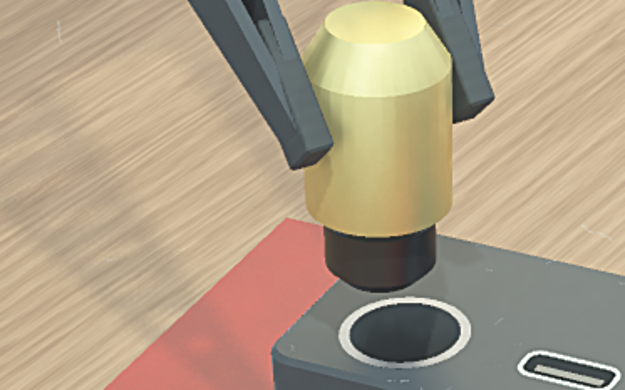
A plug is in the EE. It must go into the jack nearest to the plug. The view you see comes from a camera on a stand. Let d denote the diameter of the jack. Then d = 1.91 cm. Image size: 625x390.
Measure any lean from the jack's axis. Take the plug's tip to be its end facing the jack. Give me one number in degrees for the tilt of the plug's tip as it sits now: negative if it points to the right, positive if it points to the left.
+2°

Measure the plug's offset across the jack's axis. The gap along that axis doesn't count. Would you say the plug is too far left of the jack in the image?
Yes

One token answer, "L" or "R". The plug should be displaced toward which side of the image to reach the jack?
R

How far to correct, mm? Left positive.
-3.4 mm
